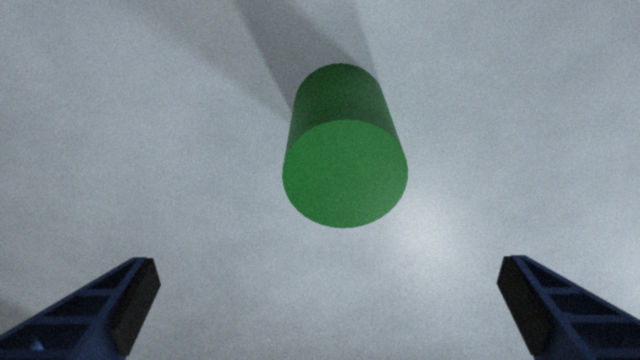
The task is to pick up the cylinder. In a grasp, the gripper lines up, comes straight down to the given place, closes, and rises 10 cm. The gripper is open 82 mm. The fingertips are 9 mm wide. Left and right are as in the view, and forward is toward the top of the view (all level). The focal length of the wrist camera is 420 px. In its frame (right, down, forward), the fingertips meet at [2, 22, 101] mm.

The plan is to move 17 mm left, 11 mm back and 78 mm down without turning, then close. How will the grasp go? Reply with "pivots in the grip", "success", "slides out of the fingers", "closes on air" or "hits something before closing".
hits something before closing
